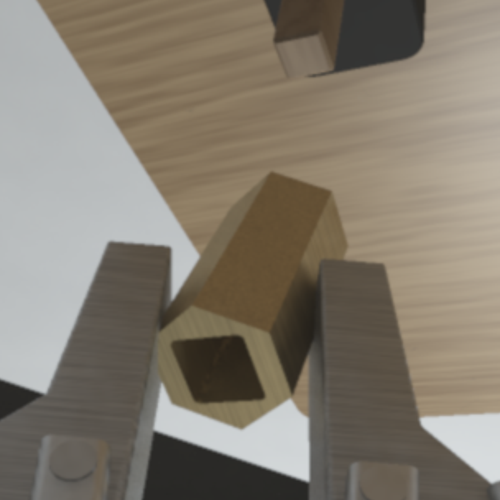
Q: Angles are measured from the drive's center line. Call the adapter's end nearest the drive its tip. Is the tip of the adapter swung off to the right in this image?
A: Yes.
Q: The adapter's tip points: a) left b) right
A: b
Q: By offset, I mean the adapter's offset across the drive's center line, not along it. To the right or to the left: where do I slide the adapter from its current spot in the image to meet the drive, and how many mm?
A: To the left, 2.8 mm
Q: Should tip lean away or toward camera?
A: toward
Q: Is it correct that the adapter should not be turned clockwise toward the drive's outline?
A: No
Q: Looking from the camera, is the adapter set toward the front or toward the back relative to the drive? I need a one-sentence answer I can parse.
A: It is set toward the front.
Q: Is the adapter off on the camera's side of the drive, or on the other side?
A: the camera's side
